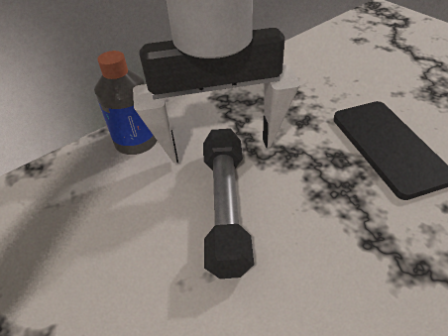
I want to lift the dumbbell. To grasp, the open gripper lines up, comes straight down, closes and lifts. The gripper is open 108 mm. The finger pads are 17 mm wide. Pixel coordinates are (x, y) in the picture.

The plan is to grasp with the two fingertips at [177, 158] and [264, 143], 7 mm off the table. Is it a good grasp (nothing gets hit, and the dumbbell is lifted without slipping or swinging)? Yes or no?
No
